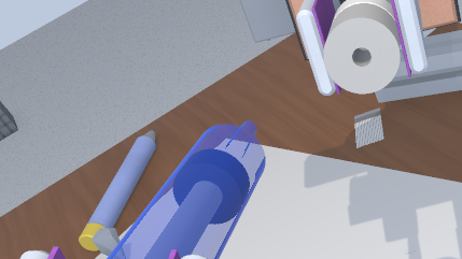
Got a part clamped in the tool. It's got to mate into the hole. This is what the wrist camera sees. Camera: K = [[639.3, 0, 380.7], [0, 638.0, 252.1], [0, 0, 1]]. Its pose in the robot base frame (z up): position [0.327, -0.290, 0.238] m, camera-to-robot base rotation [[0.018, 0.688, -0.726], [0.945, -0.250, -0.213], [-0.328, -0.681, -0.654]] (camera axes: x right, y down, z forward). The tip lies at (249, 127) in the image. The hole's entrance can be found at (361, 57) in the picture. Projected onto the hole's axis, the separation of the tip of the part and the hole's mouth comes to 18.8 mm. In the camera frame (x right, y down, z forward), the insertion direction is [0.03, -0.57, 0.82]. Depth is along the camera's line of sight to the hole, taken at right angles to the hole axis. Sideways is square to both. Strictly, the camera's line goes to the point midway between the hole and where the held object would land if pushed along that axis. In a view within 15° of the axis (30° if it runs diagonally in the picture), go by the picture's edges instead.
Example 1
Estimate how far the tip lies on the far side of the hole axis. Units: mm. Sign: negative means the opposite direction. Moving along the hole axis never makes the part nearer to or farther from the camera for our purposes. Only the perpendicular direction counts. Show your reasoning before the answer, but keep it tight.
Tip at (249, 127), hole at (361, 57)
Gap along the axis ≈ 18.8 mm
Pushed straight in, it lands at (264, 96)
Its miss has a component of 71.9 px to the far side
Scale that way ≈ 3.92 px/mm
Offset = 71.9 / 3.92 = 18.3 mm
So: +18.3
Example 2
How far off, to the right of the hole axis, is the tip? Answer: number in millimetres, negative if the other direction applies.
-18.8
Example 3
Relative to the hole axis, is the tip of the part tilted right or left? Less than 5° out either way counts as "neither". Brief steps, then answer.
Tip at (249, 127)
30 mm back along its center line: (210, 190)
If it were straight, that would be at (217, 193)
The difference has a component of 8.1 px left
At about 5.57 px/mm, that's 8.1 / 5.57 = 1.5 mm
Its rear end leans asin(1.5 / 30) = 3° that way, so its tip points right
So: neither
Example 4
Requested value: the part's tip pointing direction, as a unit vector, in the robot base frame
[-0.98, 0.03, -0.19]
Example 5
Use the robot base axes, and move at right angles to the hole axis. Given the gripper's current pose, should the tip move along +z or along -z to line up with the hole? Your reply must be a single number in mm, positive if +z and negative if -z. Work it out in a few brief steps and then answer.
Move right ≈ 18.8 mm, along [0.10, 0.76, -0.65]
Move to the far side ≈ -18.4 mm, along [0.12, -0.65, -0.75]
z: 18.8 × -0.65 + -18.4 × -0.75 = 1.6 mm
So: +1.6
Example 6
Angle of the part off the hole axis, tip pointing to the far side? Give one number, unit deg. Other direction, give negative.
0
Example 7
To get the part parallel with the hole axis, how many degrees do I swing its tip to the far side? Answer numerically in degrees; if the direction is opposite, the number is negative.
0
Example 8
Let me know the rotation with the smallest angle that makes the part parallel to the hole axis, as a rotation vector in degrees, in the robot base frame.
[0, 2, 2]
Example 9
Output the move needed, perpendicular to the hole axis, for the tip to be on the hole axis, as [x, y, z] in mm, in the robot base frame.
[-0.3, 26.3, 1.5]
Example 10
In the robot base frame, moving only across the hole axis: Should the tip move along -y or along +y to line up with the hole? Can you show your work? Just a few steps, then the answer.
Move right ≈ 18.8 mm, along [0.10, 0.76, -0.65]
Move to the far side ≈ -18.4 mm, along [0.12, -0.65, -0.75]
y: 18.8 × 0.76 + -18.4 × -0.65 = 26.2 mm
So: +y
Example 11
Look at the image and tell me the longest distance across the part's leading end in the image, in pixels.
15 px
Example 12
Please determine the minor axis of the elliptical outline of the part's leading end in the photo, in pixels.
13 px
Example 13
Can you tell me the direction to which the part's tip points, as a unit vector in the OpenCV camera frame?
[0.07, -0.55, 0.83]
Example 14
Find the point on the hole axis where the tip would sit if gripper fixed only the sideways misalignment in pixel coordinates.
(356, 85)
